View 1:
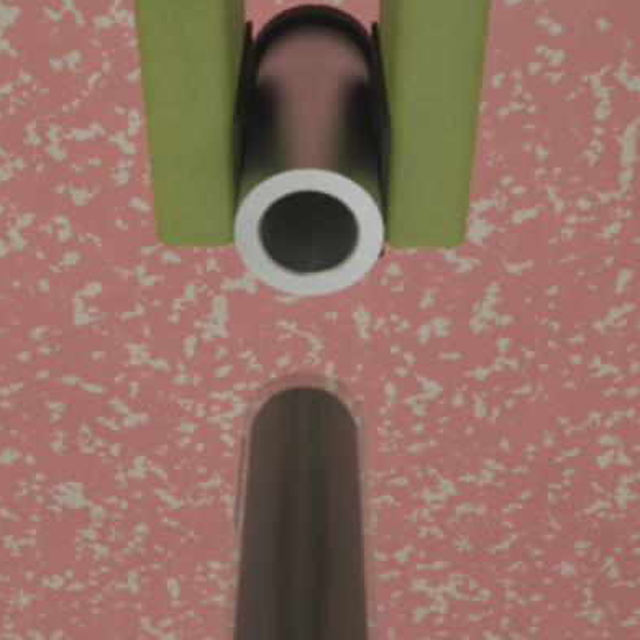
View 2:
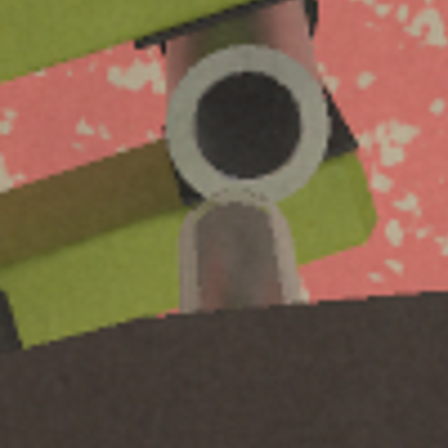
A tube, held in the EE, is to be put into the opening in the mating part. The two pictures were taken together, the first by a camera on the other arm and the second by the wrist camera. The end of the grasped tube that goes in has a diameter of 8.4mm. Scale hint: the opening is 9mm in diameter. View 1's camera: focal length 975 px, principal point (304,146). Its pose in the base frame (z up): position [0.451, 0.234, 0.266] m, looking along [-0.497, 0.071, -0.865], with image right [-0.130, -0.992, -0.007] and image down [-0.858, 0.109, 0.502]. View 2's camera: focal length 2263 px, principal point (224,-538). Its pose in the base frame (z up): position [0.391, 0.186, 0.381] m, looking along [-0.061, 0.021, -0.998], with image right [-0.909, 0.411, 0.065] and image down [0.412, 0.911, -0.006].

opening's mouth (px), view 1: (308,234)
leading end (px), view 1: (304,414)
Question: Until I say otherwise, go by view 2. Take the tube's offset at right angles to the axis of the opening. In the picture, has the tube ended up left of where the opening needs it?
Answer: Yes
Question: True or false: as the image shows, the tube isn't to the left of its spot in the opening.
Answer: False
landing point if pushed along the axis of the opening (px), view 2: (225,132)
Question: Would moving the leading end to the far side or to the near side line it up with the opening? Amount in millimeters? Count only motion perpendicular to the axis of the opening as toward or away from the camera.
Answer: 0 mm
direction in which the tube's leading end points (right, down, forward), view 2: [-0.03, -0.01, 1.00]
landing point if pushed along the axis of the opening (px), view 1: (309,217)
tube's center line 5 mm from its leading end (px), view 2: (237,268)
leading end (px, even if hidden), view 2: (234,242)
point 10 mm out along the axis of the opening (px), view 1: (306,300)
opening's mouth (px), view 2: (247,126)
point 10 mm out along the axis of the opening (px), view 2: (251,166)
